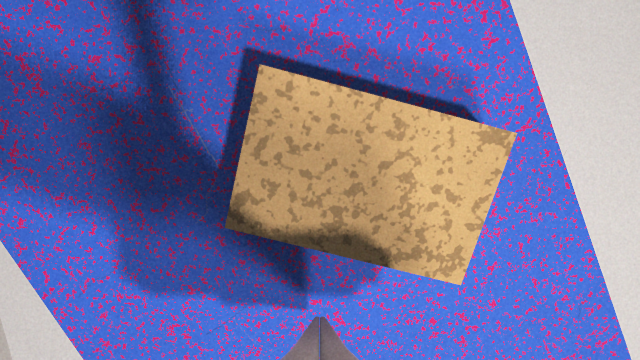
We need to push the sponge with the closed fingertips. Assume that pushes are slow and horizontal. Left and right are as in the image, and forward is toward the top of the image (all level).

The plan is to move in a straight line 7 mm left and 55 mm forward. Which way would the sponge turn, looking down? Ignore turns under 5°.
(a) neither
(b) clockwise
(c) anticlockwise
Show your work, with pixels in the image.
The push goes from (319, 333) to (303, 209).
In the image, it goes mostly up.
The center of mass is at (362, 174). Projected to the push's height, it's at (364, 178).
The push's line passes left of the center of mass.
Pushing up, left of the center of mass, turns it clockwise.
Answer: b
